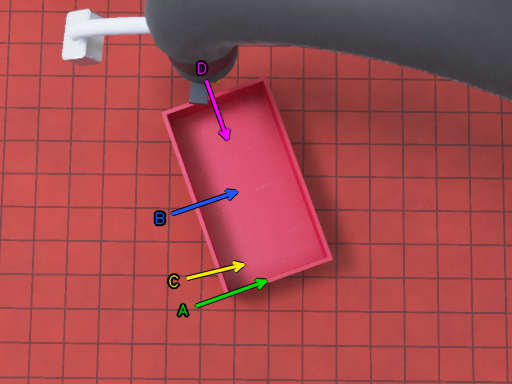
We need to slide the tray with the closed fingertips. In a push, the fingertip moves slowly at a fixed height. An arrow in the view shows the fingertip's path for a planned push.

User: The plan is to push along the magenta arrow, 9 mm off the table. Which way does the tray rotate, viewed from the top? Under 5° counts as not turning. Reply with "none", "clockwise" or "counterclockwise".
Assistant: none
